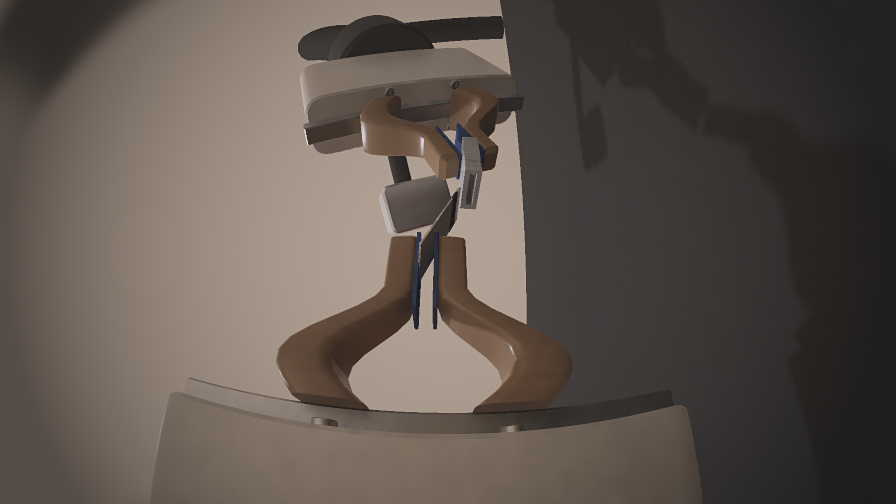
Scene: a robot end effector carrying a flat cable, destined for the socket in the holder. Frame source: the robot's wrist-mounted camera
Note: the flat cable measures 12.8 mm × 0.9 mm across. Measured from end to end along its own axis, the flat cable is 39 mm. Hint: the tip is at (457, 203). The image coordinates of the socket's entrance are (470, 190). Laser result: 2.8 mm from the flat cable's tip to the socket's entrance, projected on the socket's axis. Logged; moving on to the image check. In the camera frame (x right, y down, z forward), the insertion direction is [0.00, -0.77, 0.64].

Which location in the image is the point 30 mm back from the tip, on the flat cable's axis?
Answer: (430, 246)
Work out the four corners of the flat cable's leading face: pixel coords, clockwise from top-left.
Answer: (458, 187), (460, 187), (456, 219), (454, 219)
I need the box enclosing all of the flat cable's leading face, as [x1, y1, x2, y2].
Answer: [454, 187, 460, 219]
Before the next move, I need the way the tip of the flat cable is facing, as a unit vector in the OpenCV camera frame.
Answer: [0.28, -0.52, 0.81]
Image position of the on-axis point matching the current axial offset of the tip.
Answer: (471, 195)
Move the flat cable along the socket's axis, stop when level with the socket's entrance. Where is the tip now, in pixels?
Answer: (457, 198)
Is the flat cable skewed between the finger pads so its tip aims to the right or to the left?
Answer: Right
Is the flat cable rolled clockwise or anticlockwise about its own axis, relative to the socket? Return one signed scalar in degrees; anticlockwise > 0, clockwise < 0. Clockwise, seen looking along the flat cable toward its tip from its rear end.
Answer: 1
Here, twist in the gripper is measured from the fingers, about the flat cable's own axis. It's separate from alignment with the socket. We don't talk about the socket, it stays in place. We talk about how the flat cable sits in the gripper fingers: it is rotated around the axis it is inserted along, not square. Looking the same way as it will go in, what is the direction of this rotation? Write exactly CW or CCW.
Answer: CW
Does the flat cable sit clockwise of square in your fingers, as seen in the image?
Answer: Yes
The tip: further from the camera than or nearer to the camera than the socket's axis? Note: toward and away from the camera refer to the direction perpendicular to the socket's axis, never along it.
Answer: Further
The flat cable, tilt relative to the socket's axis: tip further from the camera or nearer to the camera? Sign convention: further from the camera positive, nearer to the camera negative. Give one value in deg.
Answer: 19
